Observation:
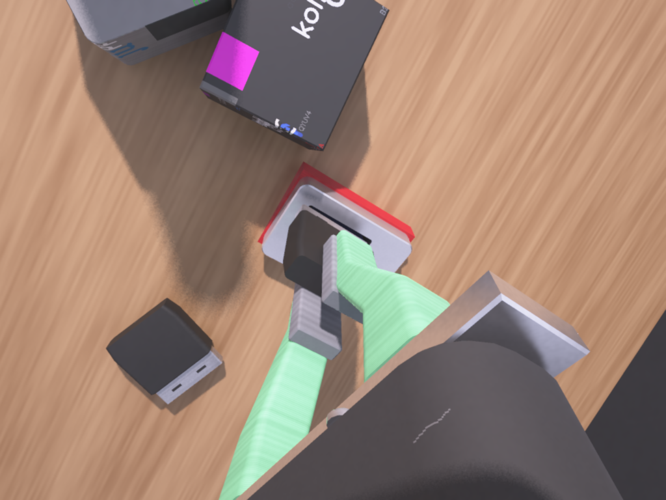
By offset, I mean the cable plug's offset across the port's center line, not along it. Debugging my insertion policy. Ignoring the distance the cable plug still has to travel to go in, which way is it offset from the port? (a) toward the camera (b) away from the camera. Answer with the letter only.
a
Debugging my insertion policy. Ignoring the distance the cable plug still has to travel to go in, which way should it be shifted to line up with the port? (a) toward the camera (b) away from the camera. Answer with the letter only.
b
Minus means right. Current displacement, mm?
2.2 mm
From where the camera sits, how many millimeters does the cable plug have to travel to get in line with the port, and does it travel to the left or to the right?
2.2 mm, to the right
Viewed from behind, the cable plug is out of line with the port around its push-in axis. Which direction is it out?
Clockwise
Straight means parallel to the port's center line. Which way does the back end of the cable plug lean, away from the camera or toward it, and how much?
Away from the camera, 3 degrees.
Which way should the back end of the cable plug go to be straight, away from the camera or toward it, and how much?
Toward the camera, 3 degrees.
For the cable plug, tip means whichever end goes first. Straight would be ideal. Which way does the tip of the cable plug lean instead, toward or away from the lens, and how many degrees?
Toward the lens, 3°
